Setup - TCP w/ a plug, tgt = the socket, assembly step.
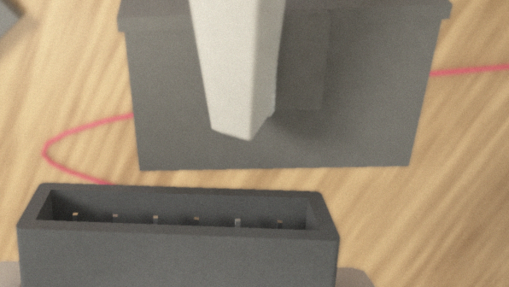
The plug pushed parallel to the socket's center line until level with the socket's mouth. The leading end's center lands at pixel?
(265, 187)
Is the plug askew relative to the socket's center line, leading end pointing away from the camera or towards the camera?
Away
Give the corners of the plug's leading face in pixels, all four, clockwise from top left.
(143, 137), (390, 131), (408, 167), (139, 172)
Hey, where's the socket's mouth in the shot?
(176, 208)
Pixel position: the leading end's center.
(267, 151)
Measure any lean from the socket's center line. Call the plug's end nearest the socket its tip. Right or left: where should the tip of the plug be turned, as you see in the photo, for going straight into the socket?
left
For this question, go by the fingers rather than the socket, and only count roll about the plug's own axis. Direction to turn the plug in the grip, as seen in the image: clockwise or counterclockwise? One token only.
clockwise
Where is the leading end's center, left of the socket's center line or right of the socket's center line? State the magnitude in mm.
Right, 13 mm
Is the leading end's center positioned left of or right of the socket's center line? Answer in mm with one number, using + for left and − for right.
-13
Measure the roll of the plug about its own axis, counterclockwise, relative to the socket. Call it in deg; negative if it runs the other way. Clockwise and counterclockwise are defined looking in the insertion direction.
1
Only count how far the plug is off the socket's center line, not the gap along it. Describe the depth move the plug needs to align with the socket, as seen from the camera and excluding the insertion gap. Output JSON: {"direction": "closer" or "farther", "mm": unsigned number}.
{"direction": "closer", "mm": 8}
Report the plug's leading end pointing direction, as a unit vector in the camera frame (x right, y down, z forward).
[0.07, 0.84, 0.53]
